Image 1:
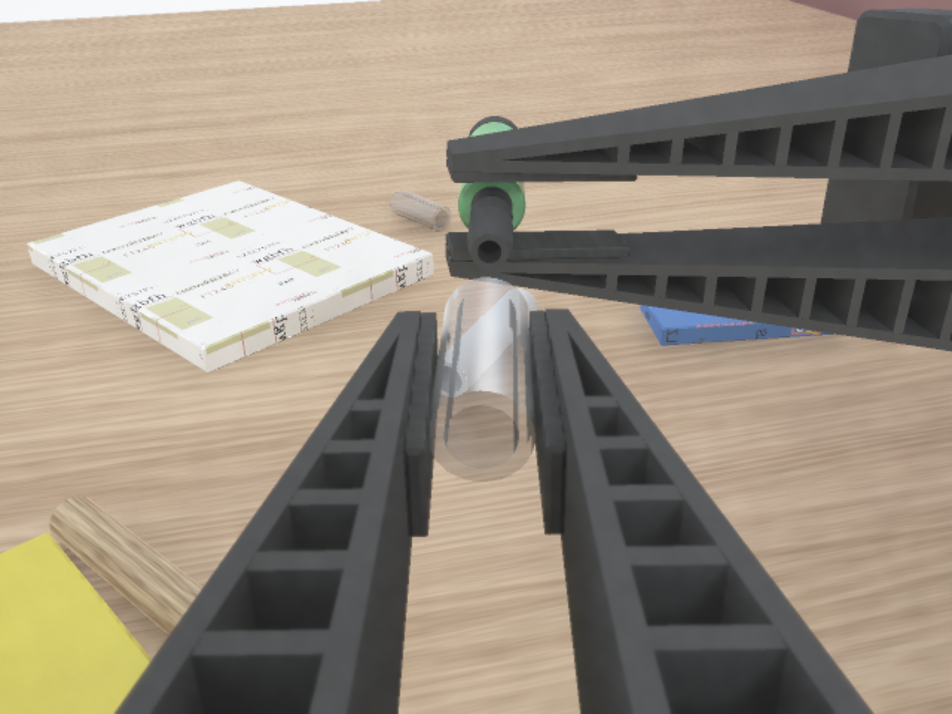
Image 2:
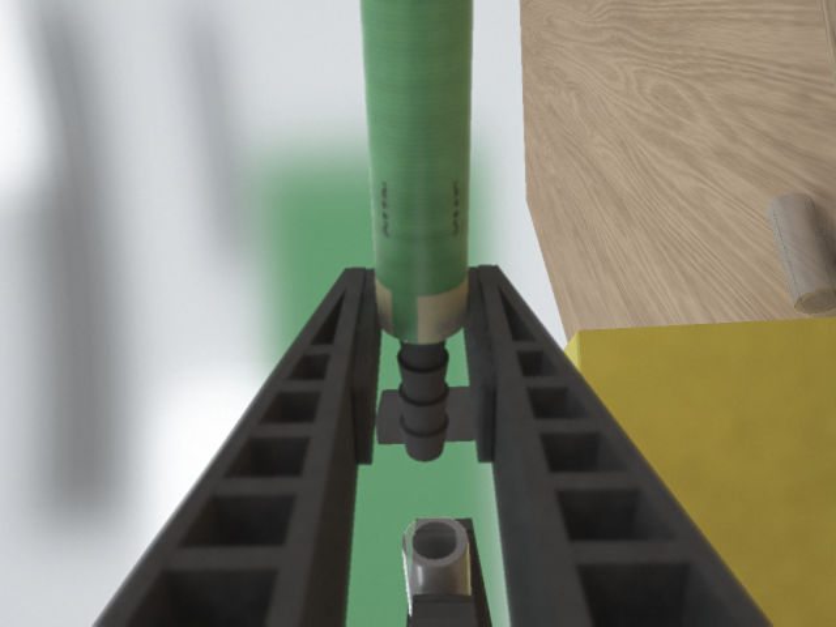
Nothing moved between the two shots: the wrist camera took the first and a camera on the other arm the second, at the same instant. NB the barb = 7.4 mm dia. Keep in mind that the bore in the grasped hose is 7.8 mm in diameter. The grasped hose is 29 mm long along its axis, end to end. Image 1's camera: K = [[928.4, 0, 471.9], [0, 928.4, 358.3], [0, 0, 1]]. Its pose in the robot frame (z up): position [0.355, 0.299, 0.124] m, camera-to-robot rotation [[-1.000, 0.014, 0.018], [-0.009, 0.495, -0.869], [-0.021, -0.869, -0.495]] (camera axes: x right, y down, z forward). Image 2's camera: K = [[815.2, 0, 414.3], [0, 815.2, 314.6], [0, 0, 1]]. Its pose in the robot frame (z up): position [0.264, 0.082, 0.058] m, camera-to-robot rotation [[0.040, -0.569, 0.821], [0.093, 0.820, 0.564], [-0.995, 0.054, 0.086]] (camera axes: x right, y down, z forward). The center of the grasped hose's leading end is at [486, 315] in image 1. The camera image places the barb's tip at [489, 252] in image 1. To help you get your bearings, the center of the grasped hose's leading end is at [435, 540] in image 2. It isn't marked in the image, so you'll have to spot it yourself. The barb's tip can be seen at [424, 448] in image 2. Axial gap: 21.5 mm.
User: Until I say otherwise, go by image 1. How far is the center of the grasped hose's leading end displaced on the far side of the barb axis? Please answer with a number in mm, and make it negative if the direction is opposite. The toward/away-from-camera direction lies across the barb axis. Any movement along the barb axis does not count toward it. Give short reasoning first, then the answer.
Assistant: Image 1: leading end at [486, 315], barb at [489, 252]
Image 2: leading end at [435, 540], barb at [424, 448]
Let g be the gap along the axis, d the offset away from image 1's camera, and s the offset to the right in image 1
s ≈ 0.1 mm
In image 1 it looks 8.4 mm out along the axis: 0.32 g + 0.95 d = 8.4
In image 2 it looks 15.2 mm out along the axis: 0.7 g - 0.01 d + 0.71 s = 15.2
Solving: g = 21.6 mm, d = 1.6 mm
=> 1.6
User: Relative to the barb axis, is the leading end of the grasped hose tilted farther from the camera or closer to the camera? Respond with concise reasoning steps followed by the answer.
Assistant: If it were straight, the grasped hose would be seen about 23° from end-on
It's seen about 25° from end-on
Its rear end leans 25 - 23 = 2° farther from the camera, so its leading end points closer to the camera
=> Closer
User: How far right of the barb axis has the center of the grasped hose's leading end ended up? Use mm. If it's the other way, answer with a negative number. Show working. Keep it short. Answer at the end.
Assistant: Leading end at [486, 315], barb at [489, 252]
Gap along the axis ≈ 21.5 mm
Pushed straight on, it lands at [489, 261]
Its miss has a component of 0.5 px right
Scale that way ≈ 6.57 px/mm
Offset = 0.5 / 6.57 = 0.1 mm
=> 0.1
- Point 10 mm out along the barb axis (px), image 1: [488, 274]
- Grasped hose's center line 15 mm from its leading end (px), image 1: [484, 370]
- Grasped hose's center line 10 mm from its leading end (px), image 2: [437, 577]
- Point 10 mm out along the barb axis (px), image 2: [425, 493]
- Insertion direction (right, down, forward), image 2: [-0.02, -0.81, -0.59]
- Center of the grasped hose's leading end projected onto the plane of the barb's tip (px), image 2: [434, 448]
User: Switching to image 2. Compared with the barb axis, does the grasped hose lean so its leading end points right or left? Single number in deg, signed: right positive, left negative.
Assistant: -3
